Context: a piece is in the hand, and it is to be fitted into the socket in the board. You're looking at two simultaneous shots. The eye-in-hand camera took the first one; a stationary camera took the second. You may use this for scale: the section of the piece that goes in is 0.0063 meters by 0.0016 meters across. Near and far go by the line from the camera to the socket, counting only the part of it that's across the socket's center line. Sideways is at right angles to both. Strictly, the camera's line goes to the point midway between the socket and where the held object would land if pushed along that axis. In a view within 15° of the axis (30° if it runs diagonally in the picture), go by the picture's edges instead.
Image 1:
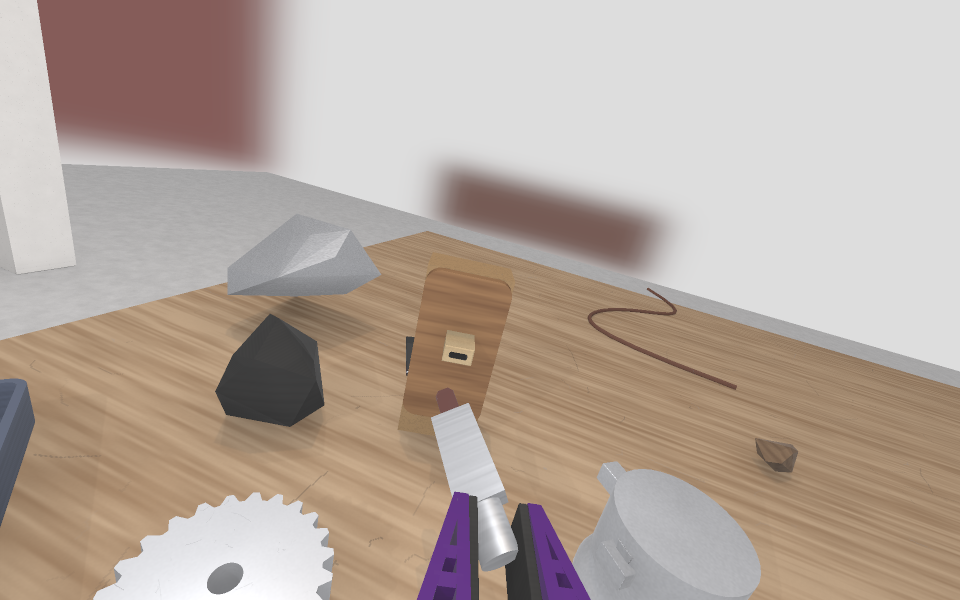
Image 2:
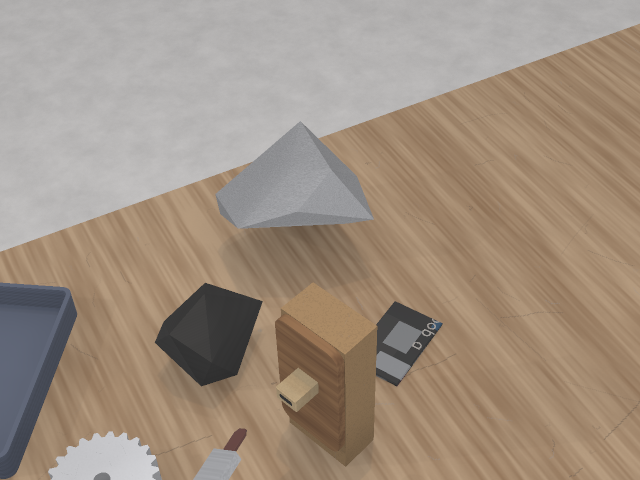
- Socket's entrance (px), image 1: [458, 356]
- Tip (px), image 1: [443, 390]
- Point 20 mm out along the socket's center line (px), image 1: [456, 384]
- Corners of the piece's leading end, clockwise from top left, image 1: [437, 391], [448, 387], [448, 389], [438, 393]
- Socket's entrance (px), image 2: [285, 399]
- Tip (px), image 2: [243, 429]
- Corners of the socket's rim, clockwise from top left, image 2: [279, 393], [291, 402], [291, 406], [280, 396]
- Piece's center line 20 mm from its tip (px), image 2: [219, 466]
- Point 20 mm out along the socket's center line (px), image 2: [252, 428]
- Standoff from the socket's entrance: 21.9 mm
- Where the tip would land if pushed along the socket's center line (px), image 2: [279, 397]
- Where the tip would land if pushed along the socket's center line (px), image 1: [447, 358]

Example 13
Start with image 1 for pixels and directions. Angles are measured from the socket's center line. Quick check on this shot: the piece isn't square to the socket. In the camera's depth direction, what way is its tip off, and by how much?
Toward the camera, 3°

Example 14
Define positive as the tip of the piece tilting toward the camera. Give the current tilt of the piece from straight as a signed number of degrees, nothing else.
3

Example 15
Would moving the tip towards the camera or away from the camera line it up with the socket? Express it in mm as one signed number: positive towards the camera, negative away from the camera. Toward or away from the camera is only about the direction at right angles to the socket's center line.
1.8

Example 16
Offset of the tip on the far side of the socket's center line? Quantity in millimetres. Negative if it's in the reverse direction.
1.8

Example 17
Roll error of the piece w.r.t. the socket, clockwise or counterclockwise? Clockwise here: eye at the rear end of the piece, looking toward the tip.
Counterclockwise

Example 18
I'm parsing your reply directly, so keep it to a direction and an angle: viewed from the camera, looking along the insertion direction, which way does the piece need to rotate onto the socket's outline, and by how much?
clockwise 26°

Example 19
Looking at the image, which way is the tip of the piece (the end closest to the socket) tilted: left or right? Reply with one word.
left

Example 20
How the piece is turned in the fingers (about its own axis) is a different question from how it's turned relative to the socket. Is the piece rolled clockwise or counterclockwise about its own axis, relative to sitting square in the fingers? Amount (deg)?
Counterclockwise, 26°

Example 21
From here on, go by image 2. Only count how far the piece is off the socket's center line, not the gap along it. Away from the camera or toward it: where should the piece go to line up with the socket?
Toward it

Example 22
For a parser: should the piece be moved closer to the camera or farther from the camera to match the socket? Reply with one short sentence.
It should be moved closer to the camera.
